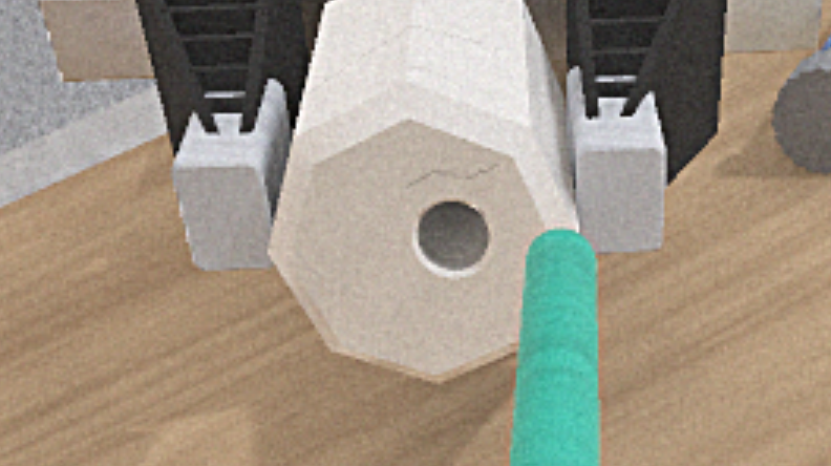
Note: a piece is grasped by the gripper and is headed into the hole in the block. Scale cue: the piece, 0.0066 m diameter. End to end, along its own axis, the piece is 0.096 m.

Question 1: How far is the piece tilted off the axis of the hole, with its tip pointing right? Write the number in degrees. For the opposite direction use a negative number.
3
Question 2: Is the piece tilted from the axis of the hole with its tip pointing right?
Yes
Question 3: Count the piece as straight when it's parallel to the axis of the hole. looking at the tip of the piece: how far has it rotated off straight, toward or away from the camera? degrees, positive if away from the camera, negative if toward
+4°
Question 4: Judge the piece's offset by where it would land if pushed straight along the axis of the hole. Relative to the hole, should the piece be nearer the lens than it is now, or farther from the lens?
Farther
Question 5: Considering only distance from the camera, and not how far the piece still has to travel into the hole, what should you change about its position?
Move it farther from the camera
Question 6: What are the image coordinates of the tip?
[560, 263]
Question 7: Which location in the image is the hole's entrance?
[453, 239]
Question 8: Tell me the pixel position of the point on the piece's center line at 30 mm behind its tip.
[555, 428]
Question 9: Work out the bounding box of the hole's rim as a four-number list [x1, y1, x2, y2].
[417, 203, 489, 273]
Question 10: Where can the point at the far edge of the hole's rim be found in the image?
[455, 273]
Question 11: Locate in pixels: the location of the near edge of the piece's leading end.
[561, 228]
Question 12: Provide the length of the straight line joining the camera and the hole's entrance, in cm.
14.6 cm
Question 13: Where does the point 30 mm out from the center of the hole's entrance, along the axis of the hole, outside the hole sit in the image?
[448, 393]
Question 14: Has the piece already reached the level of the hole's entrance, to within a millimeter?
No
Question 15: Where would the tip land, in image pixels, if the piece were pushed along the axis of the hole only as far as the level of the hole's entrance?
[552, 168]
